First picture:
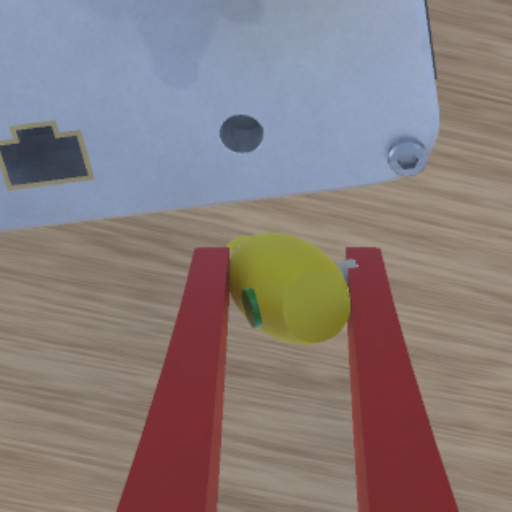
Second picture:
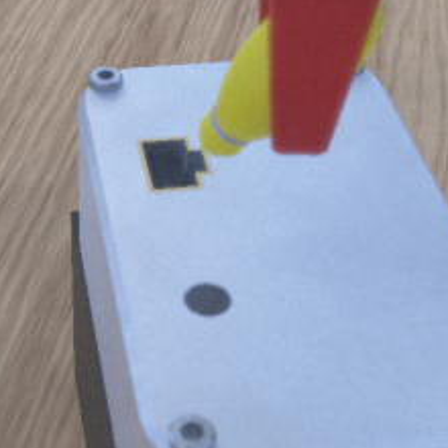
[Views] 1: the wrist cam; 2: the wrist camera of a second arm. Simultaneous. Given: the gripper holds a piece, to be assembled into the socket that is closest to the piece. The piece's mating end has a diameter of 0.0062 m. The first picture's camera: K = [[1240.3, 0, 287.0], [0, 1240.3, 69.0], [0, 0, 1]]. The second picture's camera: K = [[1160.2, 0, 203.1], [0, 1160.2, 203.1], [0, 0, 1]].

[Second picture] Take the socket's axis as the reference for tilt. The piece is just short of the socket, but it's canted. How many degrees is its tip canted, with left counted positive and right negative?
+26°
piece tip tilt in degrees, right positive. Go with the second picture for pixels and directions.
-26
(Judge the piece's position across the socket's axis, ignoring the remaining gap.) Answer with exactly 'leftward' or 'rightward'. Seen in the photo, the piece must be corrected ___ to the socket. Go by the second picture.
rightward
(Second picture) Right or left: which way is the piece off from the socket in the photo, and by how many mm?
Left, 0.7 mm
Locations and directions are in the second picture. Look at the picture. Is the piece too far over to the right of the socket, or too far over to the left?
left
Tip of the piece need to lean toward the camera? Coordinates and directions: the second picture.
Yes
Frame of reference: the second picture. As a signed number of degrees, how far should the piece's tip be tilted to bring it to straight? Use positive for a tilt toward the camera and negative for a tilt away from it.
+19°
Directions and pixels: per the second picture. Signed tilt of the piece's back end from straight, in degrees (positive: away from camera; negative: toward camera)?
-19°
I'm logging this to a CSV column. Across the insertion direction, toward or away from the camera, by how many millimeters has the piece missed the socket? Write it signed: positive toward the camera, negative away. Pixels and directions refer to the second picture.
2.3
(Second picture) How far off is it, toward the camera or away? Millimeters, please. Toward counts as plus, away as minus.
+2.3 mm
